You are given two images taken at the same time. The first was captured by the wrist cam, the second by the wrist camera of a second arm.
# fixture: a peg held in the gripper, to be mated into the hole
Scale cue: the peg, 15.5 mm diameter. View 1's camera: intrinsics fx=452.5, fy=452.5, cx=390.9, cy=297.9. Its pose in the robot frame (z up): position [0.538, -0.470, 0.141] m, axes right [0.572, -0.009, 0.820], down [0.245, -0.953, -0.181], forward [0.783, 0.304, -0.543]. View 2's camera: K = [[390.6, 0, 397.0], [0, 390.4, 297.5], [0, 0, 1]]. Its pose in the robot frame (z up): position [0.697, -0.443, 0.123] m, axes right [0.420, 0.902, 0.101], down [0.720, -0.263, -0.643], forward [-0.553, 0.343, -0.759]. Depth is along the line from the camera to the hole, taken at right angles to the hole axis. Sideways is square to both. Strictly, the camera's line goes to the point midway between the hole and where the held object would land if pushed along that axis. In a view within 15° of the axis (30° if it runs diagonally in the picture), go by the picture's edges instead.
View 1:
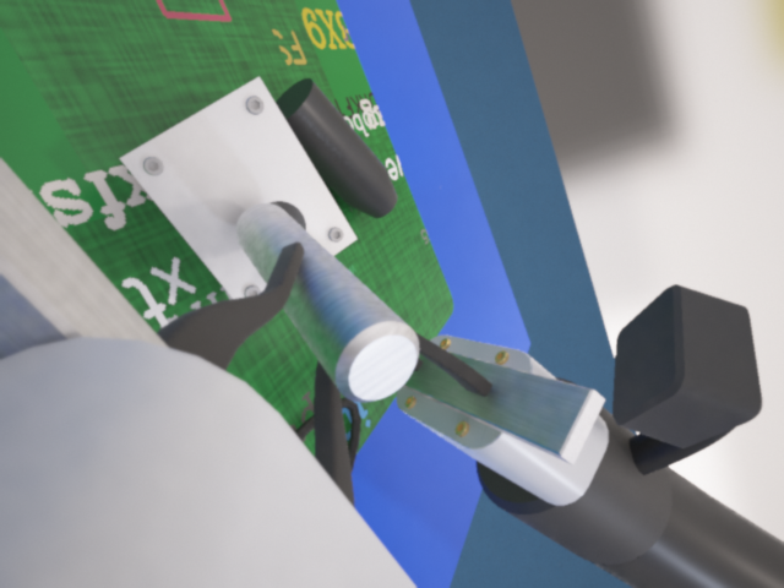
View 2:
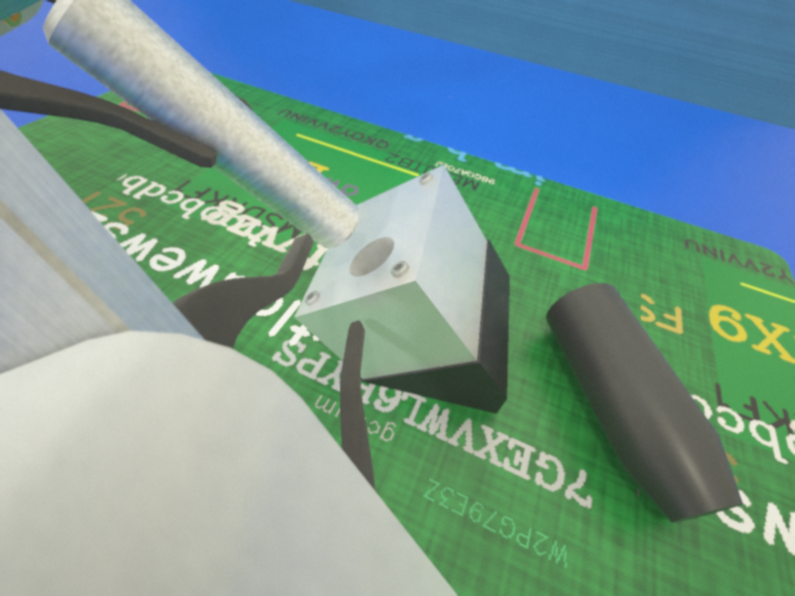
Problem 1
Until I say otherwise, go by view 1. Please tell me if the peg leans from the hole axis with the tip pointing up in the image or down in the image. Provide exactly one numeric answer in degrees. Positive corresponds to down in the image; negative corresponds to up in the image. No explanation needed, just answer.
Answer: -12
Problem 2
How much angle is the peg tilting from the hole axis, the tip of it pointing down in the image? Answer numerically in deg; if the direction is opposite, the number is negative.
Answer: -12
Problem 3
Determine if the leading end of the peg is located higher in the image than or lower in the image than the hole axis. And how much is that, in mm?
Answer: Higher, 1 mm
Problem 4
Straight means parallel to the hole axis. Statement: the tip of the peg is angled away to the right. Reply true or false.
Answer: false
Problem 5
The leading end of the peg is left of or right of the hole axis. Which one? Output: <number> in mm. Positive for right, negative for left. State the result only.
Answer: -7
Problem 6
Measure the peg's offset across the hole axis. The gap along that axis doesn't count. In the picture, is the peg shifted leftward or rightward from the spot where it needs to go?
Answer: It's shifted leftward.
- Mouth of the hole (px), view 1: [280, 227]
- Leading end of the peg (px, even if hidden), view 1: [262, 228]
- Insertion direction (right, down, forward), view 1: [-0.43, -0.25, 0.87]
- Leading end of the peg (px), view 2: [342, 228]
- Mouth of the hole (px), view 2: [371, 256]
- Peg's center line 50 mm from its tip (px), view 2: [177, 93]
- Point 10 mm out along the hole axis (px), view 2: [350, 231]
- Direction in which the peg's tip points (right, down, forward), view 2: [0.60, 0.45, 0.67]
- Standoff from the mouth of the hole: 10 mm
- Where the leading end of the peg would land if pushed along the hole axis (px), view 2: [361, 251]
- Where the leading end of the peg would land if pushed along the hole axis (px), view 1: [257, 225]
